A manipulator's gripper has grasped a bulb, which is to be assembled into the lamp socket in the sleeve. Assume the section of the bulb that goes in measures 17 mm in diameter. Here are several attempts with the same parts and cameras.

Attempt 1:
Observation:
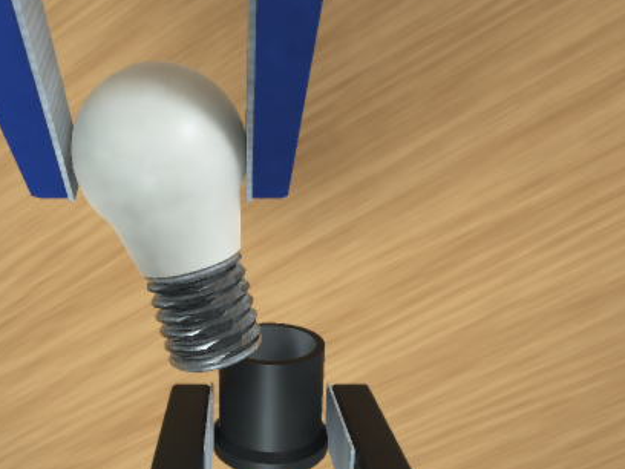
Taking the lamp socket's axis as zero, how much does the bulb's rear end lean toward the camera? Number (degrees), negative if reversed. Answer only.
0
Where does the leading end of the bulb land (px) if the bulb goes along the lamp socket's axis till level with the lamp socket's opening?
(216, 373)

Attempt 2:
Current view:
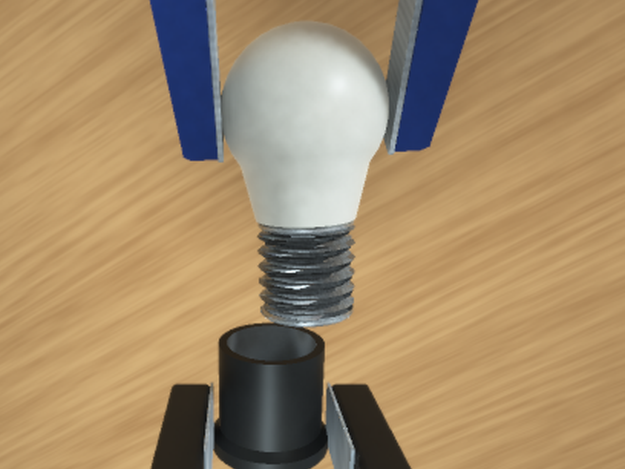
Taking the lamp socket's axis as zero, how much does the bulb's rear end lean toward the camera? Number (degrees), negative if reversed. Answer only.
-2
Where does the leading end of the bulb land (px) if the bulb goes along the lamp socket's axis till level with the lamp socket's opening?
(305, 360)

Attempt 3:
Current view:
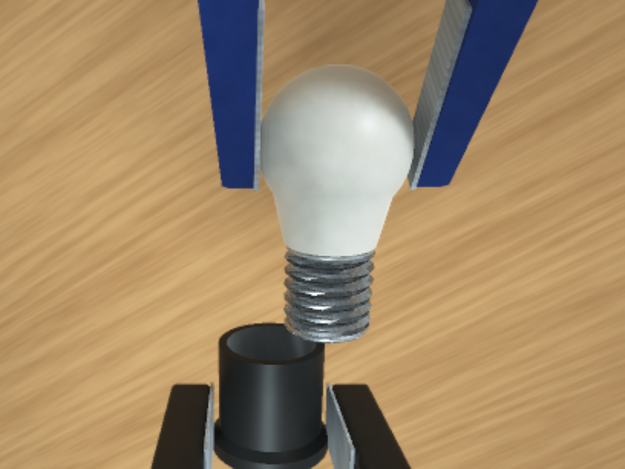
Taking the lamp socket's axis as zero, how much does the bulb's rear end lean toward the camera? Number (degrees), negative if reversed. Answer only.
3
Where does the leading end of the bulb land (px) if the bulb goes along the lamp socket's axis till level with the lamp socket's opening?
(325, 341)

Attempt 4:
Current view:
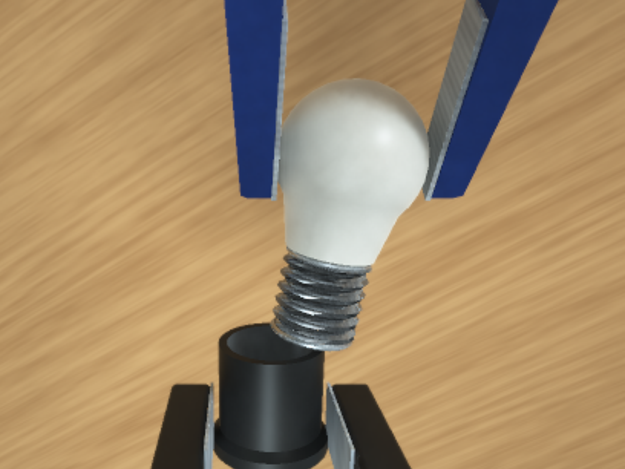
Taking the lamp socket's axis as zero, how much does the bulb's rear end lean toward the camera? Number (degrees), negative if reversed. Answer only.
-1
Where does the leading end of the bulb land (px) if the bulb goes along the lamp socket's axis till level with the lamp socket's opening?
(310, 341)

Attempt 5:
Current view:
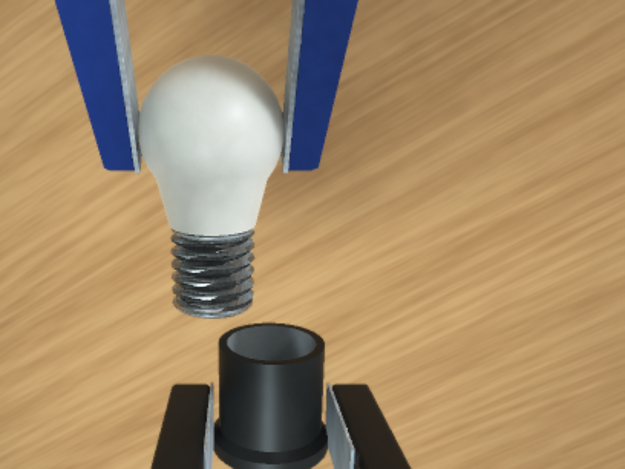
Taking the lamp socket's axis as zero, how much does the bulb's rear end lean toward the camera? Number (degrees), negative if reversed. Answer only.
3
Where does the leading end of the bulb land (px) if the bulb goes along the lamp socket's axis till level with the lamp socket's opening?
(213, 326)
